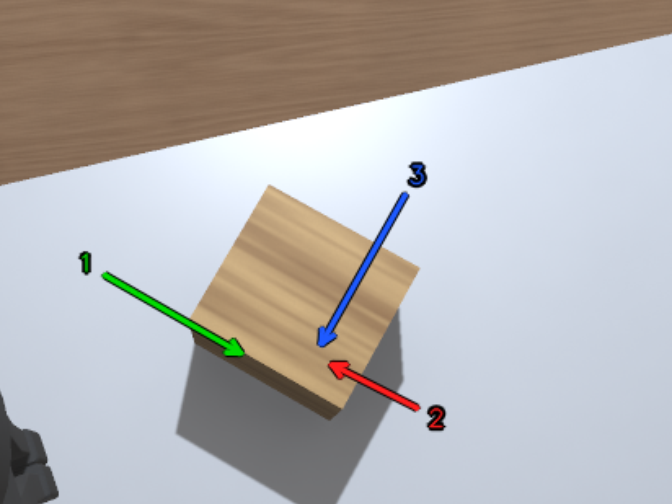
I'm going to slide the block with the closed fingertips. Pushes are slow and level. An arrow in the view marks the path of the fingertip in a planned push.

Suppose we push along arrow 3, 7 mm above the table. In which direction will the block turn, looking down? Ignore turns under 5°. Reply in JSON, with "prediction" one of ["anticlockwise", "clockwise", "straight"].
{"prediction": "clockwise"}
